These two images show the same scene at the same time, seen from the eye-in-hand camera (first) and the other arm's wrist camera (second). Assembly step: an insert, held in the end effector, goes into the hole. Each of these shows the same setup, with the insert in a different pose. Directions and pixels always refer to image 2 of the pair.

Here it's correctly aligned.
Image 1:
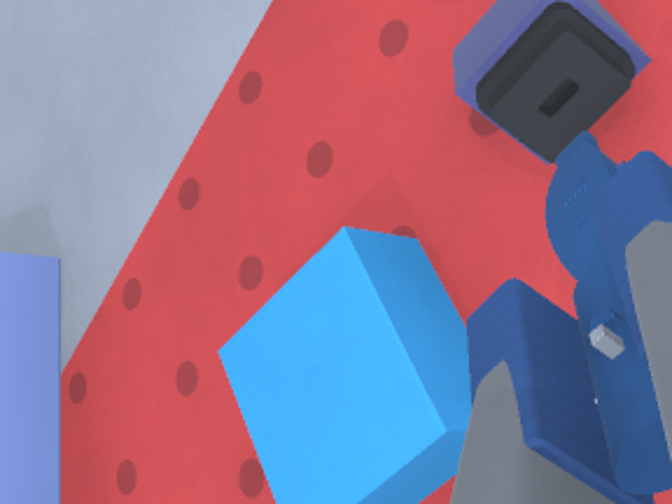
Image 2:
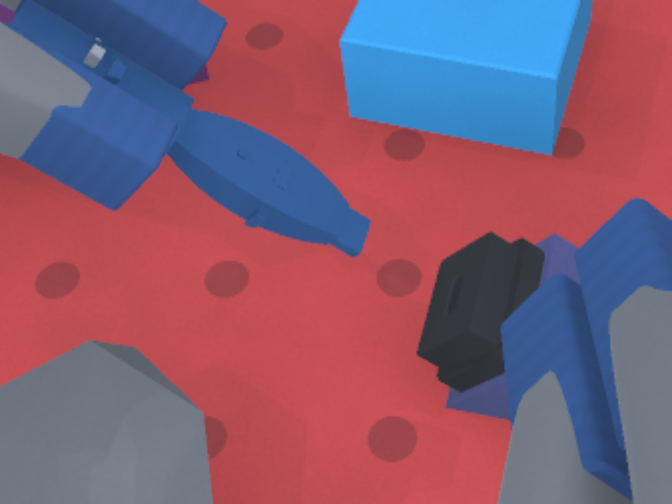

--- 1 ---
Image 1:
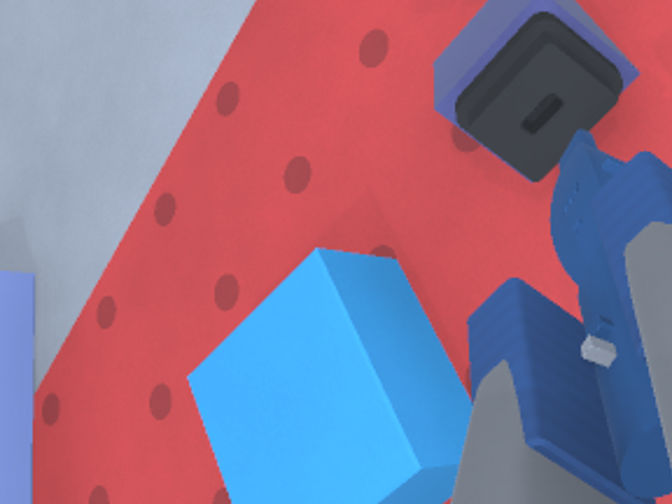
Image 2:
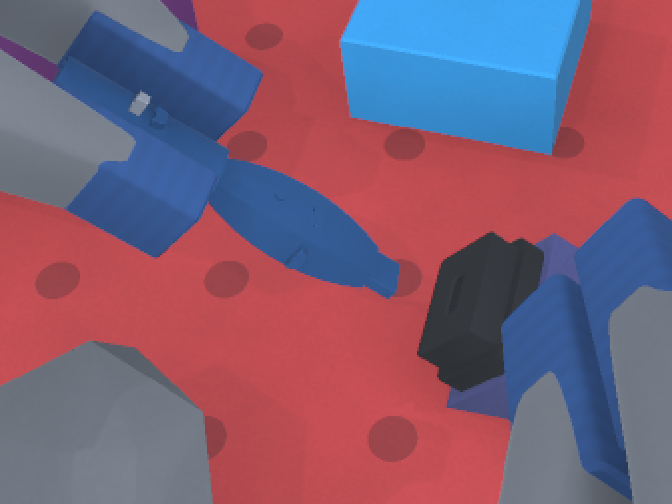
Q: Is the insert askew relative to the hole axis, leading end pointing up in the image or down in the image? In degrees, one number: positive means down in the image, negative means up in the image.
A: 0
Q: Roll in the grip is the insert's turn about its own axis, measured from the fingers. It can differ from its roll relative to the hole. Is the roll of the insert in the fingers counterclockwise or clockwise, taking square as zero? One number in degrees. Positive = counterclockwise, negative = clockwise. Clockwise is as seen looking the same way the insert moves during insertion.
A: 15
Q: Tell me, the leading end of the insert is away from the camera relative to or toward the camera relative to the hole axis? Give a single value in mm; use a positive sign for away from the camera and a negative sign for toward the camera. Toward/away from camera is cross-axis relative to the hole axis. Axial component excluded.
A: 2.4
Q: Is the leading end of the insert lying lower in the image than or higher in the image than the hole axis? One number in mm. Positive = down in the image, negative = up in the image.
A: 3.6
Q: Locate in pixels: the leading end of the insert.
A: (393, 281)
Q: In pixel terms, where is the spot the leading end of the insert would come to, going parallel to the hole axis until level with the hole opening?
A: (439, 308)
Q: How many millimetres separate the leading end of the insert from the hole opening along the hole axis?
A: 10.1 mm
